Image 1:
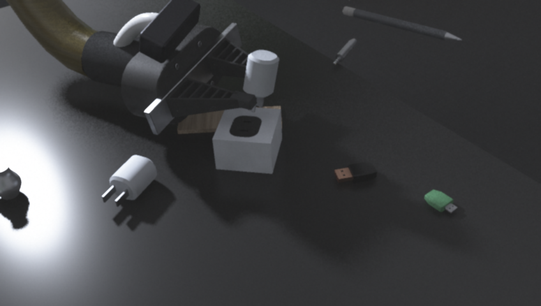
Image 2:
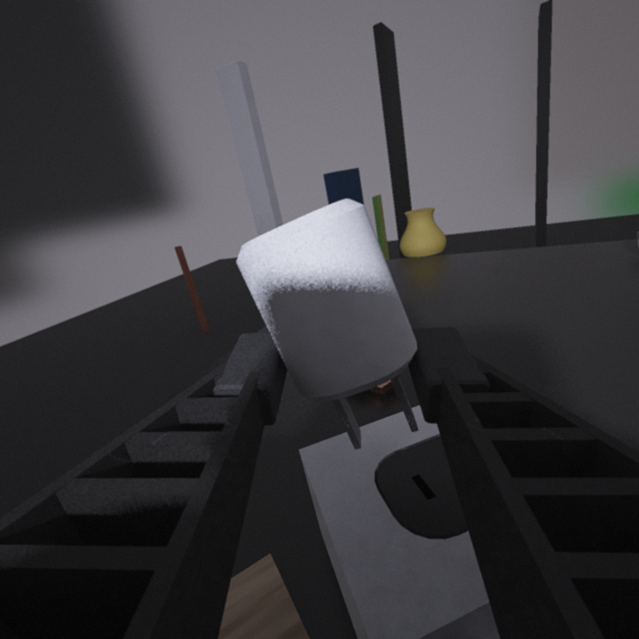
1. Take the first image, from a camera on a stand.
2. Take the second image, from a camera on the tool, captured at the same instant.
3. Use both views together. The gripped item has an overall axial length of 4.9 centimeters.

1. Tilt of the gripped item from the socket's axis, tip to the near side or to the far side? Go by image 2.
near side

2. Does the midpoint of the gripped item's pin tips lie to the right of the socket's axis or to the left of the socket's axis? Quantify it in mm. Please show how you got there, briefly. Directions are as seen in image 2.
Tip at (385, 433), socket at (448, 475)
Gap along the axis ≈ 11.2 mm
Pushed straight in, it lands at (391, 472)
Its miss has a component of 56.2 px left
Scale that way ≈ 4.57 px/mm
Offset = 56.2 / 4.57 = 12.3 mm
Answer: 12.3 mm left

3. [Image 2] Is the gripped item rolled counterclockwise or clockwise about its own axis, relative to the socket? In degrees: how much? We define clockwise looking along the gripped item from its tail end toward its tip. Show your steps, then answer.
Across its tip, its midline runs from (355, 442) to (416, 423)
Matched to the socket, that would run from (357, 448) to (413, 417)
So it's rolled about 20° clockwise
Answer: 20° clockwise

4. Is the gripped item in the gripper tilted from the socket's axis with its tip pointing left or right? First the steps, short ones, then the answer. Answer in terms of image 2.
Tip at (385, 433)
30 mm back along its center line: (332, 310)
If it were straight, that would be at (365, 306)
The difference has a component of 34.3 px left
At about 5.07 px/mm, that's 34.3 / 5.07 = 6.8 mm
Its tail end leans asin(6.8 / 30) = 13° that way, so its tip points right
Answer: right

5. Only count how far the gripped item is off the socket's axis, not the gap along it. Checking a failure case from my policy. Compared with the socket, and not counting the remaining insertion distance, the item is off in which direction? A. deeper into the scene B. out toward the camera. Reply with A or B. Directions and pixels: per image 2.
A

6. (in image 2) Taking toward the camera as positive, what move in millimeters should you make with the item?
1.5 mm
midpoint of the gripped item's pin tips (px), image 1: (255, 108)
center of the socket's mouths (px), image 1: (245, 126)
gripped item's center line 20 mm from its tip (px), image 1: (258, 87)
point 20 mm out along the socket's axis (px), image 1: (244, 106)
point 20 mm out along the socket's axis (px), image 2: (441, 399)
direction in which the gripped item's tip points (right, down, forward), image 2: [0.39, 0.89, 0.21]
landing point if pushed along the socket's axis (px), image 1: (255, 119)

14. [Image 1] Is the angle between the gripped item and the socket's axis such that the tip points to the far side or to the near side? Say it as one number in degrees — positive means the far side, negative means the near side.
-7

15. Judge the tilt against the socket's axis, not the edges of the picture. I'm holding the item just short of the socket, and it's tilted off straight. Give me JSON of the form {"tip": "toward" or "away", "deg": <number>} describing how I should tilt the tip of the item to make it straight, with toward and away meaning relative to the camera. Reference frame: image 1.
{"tip": "away", "deg": 7}

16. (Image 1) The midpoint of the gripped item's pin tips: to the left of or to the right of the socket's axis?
right

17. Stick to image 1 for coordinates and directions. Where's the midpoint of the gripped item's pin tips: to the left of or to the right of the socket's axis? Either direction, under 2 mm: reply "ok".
right
